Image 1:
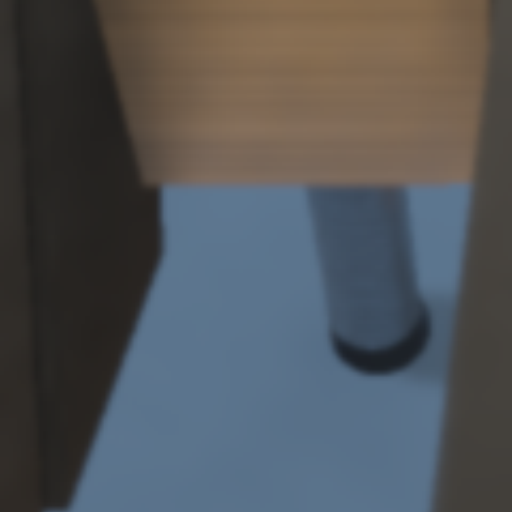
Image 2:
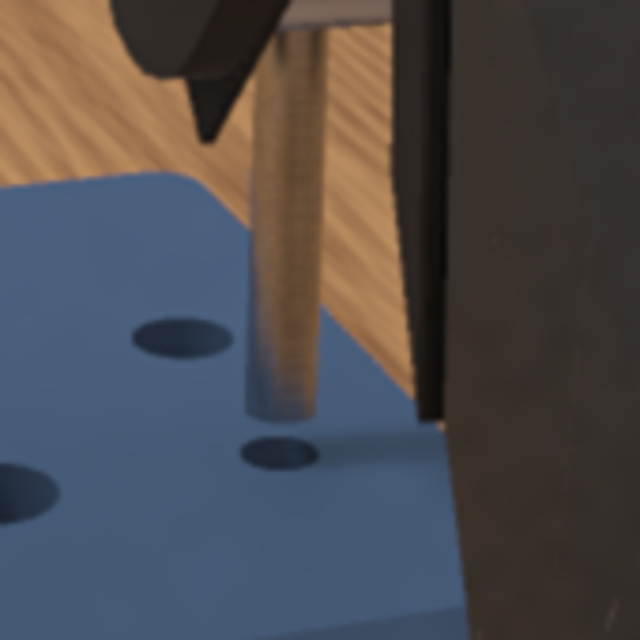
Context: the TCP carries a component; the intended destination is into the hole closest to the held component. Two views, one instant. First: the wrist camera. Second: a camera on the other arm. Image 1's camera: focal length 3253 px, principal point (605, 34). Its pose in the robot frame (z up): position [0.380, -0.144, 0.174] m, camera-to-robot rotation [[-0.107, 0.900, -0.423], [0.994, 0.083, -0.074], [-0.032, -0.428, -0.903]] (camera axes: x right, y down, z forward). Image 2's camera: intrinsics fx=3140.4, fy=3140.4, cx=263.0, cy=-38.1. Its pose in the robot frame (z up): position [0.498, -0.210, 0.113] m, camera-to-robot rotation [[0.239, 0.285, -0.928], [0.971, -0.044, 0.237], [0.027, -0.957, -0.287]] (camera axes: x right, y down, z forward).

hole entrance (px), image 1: (379, 327)
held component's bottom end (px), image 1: (373, 306)
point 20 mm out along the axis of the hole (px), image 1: (334, 161)
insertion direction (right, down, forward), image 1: [0.03, 0.43, 0.90]
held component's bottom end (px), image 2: (280, 411)
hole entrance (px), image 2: (279, 453)
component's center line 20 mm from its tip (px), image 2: (290, 92)
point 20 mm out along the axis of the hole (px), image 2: (288, 146)
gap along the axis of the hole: 2.8 mm
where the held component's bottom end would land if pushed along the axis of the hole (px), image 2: (279, 453)
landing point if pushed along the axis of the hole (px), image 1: (379, 327)
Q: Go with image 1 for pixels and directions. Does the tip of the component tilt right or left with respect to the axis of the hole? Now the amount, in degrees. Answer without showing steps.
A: left, 3°
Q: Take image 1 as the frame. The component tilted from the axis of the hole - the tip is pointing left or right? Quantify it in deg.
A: left, 3°
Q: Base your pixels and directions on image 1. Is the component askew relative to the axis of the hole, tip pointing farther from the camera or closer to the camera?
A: closer
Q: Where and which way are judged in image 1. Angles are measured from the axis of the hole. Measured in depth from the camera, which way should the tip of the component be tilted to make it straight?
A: Away from the camera
